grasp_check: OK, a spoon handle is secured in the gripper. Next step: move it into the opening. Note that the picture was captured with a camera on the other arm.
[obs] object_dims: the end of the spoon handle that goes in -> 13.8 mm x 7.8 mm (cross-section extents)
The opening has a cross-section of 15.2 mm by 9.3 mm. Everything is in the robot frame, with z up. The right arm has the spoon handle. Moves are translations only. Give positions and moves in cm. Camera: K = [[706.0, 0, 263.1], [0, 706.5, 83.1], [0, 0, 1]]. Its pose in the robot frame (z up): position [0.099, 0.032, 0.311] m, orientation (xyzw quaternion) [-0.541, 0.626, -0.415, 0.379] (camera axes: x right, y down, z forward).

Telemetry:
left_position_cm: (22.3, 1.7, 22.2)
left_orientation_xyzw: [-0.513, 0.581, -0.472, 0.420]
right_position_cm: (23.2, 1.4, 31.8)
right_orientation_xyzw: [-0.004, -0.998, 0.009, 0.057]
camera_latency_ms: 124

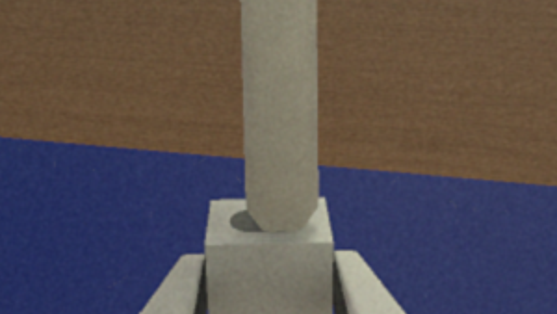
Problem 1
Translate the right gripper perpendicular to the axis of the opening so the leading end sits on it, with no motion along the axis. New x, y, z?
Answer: (23.6, 1.6, 31.8)
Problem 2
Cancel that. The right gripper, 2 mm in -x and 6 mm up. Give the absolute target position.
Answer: (23.0, 1.4, 32.4)
